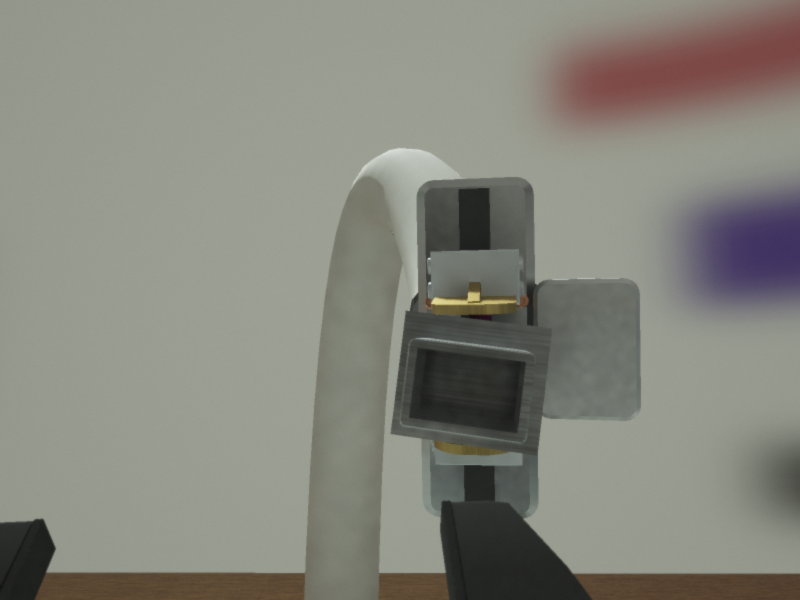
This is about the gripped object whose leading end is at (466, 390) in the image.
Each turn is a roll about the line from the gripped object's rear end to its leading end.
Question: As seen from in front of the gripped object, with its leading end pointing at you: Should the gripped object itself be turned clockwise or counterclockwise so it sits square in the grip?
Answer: Counterclockwise

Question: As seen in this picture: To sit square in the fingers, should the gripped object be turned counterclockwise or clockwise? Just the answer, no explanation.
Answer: Counterclockwise

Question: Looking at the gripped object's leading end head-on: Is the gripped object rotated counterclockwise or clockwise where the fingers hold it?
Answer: Clockwise
